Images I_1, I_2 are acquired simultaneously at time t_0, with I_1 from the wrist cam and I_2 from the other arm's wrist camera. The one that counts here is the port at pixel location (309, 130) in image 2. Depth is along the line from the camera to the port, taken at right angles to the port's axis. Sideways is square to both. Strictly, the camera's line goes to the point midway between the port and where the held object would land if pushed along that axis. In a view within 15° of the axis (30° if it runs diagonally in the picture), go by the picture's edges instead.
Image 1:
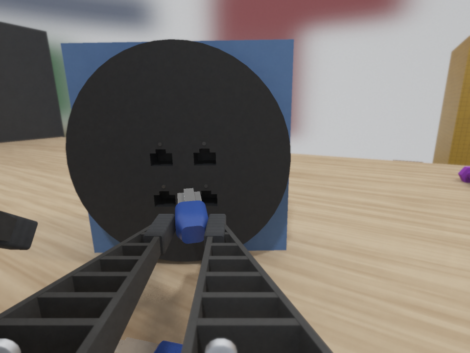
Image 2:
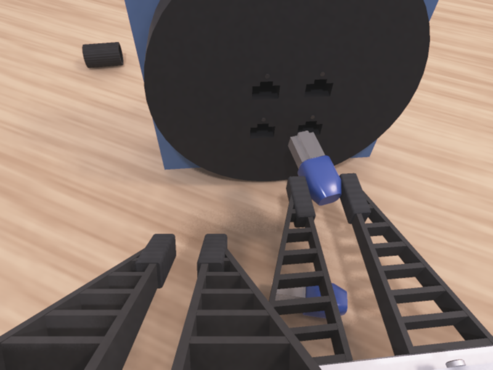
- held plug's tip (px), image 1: (189, 197)
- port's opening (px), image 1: (206, 200)
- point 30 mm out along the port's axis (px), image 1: (200, 221)
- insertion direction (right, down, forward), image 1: [0.00, -0.25, 0.97]
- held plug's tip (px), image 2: (300, 138)
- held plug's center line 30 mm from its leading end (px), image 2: (326, 192)
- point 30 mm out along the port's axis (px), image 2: (323, 175)
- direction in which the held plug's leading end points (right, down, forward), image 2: [-0.30, -0.84, 0.45]
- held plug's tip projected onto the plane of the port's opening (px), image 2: (295, 122)
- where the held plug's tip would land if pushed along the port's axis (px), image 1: (192, 191)
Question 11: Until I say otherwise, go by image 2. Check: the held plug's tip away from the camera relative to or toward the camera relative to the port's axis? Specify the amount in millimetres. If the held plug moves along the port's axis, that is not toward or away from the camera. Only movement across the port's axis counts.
toward, 8 mm
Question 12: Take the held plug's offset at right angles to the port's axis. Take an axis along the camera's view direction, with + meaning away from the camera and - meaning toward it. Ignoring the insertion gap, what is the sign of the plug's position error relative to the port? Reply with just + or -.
-
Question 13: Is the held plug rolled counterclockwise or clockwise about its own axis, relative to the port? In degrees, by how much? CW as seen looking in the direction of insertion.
clockwise, 0.9°
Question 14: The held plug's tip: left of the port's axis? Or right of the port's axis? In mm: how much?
left, 5 mm
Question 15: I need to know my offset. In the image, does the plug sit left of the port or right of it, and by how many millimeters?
Left of it, 5 mm
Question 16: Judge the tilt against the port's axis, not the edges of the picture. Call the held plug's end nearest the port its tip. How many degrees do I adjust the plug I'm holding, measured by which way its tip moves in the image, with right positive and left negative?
7.9°
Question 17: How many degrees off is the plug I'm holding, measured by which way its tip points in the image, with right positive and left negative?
-7.9°
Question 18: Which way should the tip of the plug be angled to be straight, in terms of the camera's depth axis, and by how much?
Away from the camera, 12.8°
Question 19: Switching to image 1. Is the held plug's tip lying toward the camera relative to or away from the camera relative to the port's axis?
toward
